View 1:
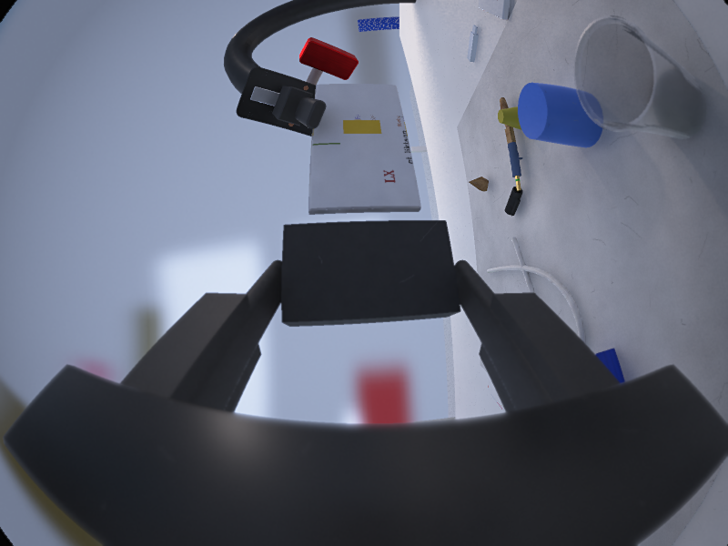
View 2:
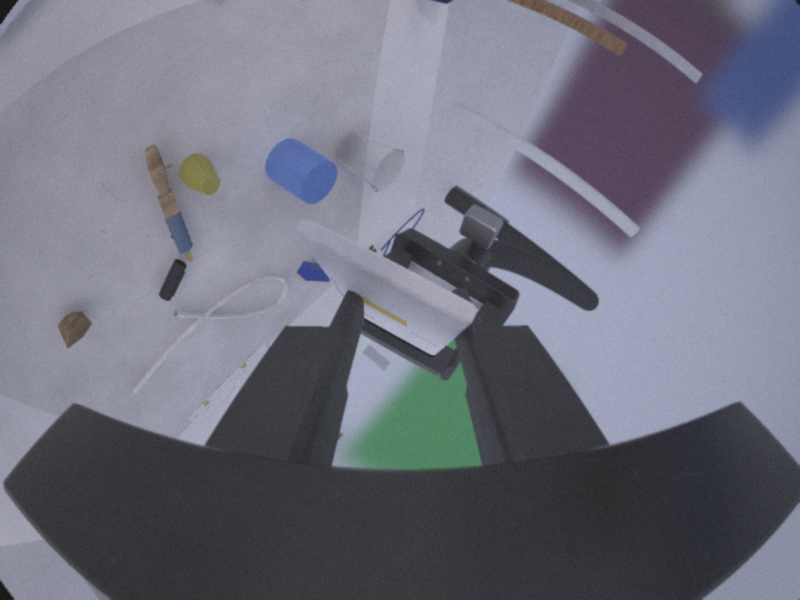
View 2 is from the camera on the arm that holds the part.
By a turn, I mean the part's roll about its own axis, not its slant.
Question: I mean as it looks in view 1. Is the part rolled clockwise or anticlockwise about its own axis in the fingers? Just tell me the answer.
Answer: anticlockwise
